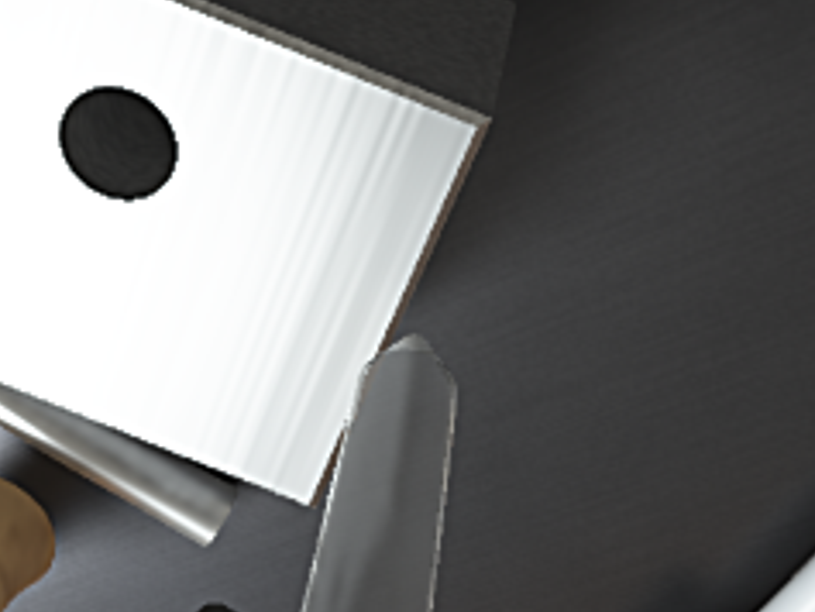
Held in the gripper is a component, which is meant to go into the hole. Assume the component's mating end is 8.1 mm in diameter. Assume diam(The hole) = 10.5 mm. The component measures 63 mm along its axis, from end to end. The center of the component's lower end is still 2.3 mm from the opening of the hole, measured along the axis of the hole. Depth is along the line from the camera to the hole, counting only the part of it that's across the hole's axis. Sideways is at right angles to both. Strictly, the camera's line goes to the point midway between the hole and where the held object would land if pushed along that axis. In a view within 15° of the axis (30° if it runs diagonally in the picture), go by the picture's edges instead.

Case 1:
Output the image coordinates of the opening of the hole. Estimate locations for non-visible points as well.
(117, 144)
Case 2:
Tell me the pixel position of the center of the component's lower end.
(414, 344)
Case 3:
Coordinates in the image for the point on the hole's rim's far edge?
(96, 194)
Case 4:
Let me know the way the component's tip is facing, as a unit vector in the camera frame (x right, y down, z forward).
[0.12, -0.47, 0.87]
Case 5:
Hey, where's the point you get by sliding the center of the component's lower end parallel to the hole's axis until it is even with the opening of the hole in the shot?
(418, 331)
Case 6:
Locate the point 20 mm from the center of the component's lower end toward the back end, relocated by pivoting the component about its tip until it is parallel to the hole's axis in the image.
(378, 486)
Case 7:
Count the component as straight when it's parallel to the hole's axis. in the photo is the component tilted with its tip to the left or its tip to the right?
left
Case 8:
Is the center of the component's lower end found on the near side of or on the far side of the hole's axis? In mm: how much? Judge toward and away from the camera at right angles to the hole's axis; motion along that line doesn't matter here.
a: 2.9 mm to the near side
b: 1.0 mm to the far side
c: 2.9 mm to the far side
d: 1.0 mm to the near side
c
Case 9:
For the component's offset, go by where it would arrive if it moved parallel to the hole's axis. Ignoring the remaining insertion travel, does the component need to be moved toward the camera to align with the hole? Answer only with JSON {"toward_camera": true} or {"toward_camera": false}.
{"toward_camera": true}
